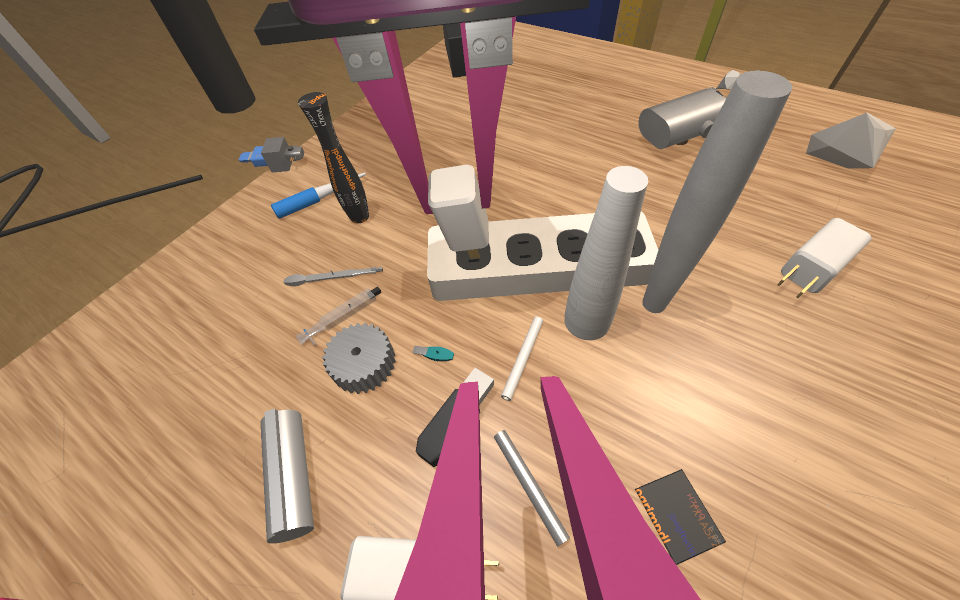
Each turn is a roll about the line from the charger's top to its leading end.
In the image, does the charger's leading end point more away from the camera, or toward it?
away
